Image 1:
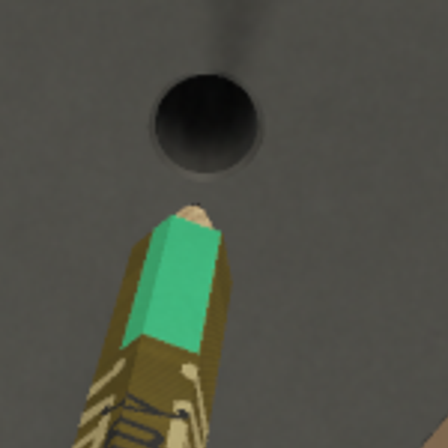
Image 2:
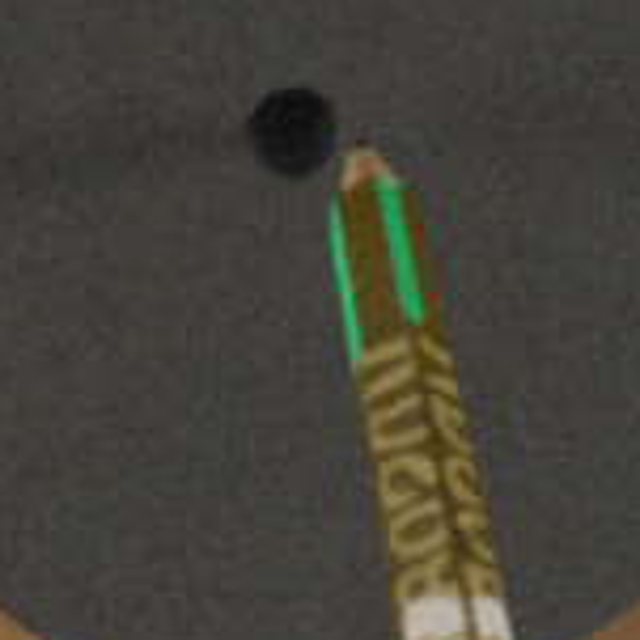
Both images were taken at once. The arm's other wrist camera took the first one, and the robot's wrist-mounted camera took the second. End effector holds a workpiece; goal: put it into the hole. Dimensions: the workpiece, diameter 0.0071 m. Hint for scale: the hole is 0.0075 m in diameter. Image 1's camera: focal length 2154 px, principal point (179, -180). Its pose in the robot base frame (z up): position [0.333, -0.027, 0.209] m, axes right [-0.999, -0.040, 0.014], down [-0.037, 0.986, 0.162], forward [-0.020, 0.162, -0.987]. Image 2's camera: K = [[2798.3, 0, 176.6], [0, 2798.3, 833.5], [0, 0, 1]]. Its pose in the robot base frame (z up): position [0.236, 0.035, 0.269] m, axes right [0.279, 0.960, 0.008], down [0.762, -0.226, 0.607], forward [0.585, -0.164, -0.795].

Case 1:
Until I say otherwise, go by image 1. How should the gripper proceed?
Tilt the workpiece's tail end 6° to the right, pivoting on its leading end. Move the workpiece 1.2 mm to the right and 4.9 mm nearer to the camera. Then slide it straight in.
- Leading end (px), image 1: (195, 206)
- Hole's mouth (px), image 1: (206, 126)
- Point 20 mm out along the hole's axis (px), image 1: (214, 221)
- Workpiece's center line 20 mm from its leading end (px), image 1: (170, 317)
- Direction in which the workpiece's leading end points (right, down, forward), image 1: [0.09, -0.17, 0.98]
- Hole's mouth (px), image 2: (293, 136)
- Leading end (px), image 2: (359, 142)
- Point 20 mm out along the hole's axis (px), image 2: (304, 246)
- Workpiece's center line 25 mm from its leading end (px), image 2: (392, 314)
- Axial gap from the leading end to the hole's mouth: 3.1 mm
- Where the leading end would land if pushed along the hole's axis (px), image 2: (357, 126)
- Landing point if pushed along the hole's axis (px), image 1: (194, 192)
